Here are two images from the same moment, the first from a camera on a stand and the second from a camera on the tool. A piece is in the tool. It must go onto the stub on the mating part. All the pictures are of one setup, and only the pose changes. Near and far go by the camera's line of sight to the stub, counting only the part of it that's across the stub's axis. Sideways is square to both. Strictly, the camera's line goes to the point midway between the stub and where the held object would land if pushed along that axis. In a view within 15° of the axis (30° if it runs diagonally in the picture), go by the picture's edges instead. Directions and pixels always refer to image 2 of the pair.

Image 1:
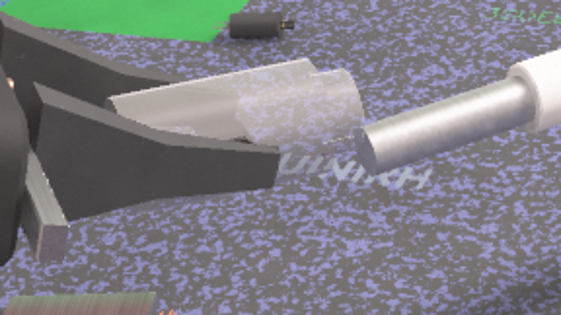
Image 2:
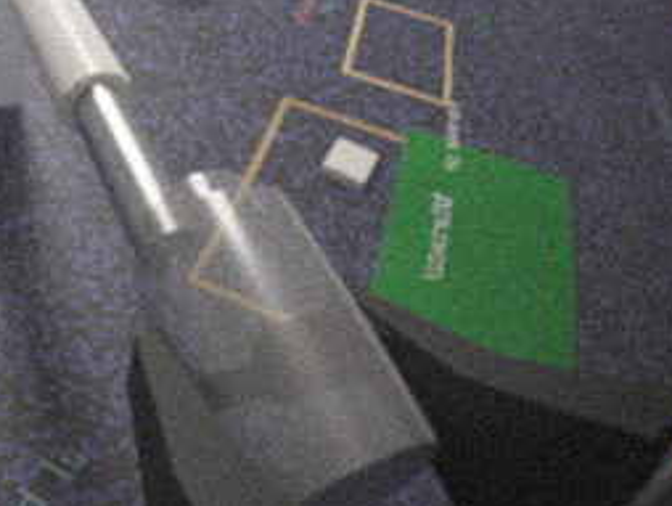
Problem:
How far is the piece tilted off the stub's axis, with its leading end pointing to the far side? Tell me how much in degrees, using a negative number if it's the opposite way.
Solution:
6

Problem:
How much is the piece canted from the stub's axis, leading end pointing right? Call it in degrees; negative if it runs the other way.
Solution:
1

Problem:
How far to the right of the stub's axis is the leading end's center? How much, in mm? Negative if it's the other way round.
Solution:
7

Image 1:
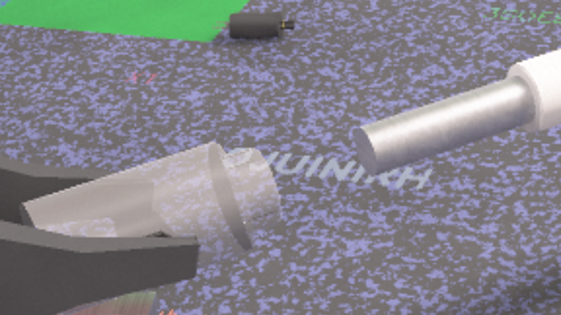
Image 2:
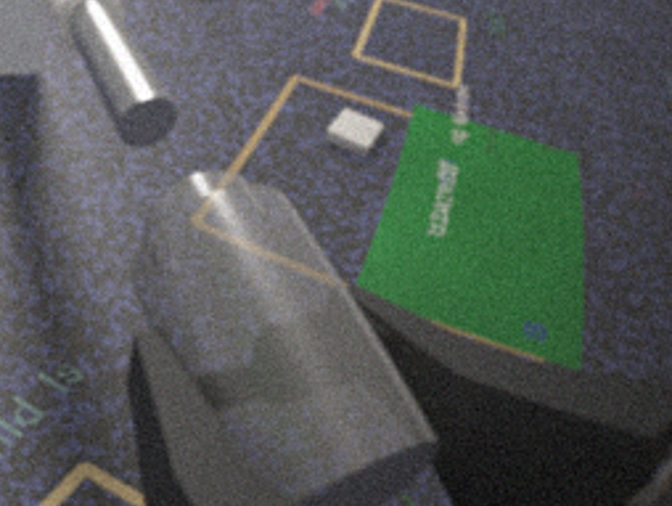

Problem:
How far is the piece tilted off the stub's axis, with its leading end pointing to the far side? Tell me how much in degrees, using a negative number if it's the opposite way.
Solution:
0

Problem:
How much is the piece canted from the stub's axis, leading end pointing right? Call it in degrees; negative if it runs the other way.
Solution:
0

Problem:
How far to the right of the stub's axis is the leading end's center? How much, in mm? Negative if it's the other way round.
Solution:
0

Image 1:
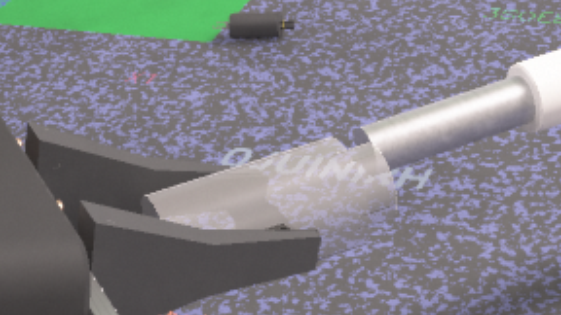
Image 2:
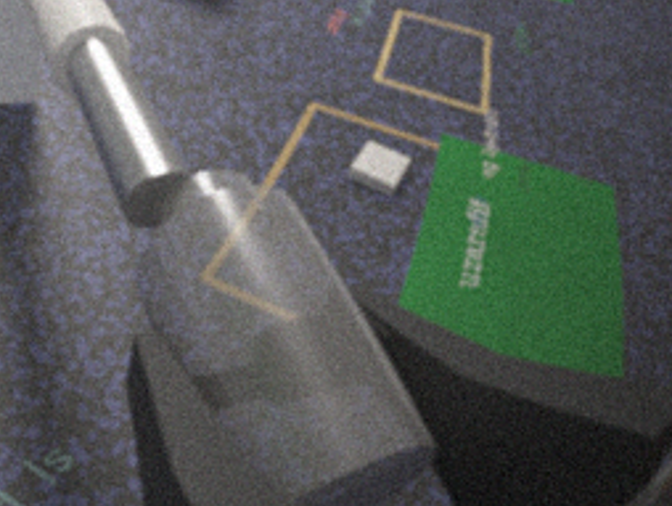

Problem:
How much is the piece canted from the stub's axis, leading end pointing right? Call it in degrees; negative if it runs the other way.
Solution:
1

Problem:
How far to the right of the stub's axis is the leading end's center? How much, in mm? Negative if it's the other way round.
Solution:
5

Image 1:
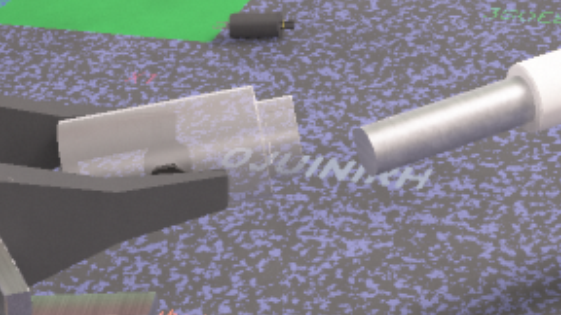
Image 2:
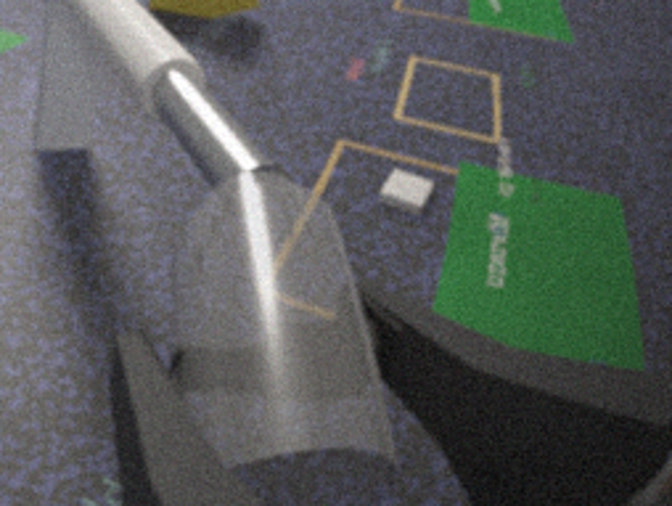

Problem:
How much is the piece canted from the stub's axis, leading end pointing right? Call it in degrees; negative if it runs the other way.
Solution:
16

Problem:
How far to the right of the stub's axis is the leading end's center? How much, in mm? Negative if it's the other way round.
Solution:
-3

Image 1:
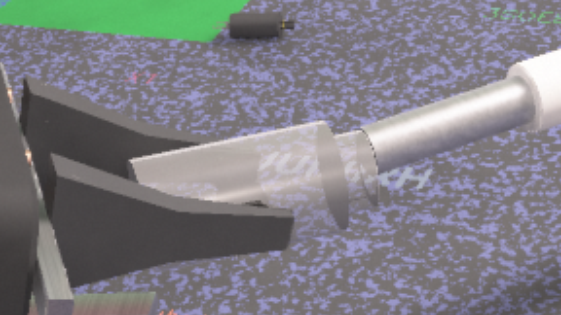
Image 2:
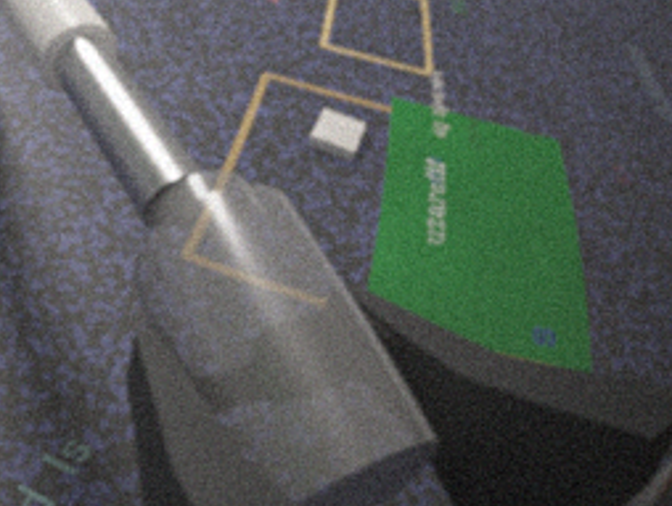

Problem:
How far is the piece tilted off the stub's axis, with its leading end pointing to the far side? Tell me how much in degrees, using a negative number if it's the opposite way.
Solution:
7

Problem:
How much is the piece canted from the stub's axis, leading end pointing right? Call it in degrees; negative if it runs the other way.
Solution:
5

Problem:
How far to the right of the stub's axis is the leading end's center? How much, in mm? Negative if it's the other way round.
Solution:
2

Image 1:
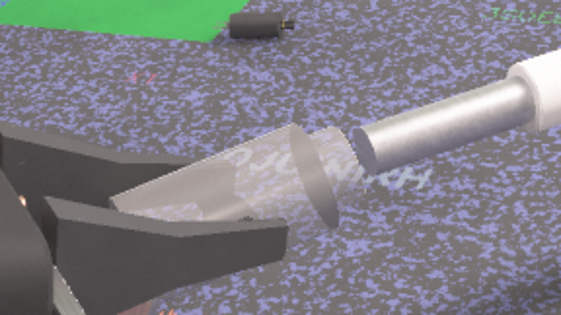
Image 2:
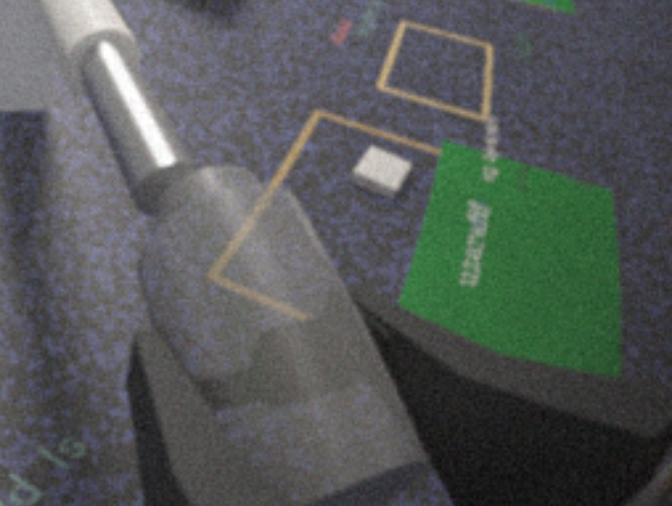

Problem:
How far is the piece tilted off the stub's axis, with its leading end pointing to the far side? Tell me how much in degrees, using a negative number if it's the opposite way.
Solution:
-4

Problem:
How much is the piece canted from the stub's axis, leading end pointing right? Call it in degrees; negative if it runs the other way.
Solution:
4

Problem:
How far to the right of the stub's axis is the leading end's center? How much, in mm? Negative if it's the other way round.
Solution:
4
